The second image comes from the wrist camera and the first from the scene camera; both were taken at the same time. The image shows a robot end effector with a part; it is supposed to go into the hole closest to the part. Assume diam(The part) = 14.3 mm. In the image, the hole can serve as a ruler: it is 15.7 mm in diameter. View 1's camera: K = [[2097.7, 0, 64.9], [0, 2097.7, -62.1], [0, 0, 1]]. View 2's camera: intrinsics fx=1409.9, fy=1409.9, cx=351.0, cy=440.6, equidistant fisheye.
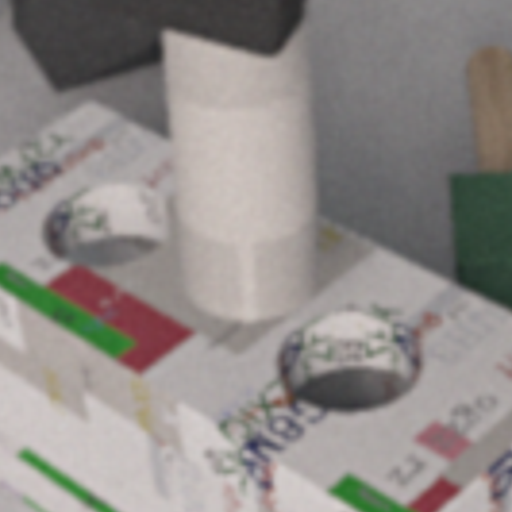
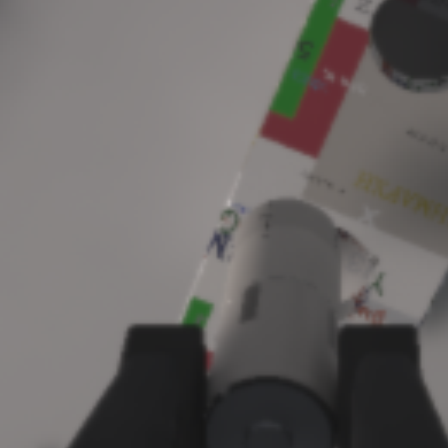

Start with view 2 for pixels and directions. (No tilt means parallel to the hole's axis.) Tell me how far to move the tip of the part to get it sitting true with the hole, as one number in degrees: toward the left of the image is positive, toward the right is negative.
-4°
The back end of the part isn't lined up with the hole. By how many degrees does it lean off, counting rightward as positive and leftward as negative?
+4°
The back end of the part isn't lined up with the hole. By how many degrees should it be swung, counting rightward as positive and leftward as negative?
-4°
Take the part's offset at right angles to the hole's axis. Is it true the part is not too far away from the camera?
Yes
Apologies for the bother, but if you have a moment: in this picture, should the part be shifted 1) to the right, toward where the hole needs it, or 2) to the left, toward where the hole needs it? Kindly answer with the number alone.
1
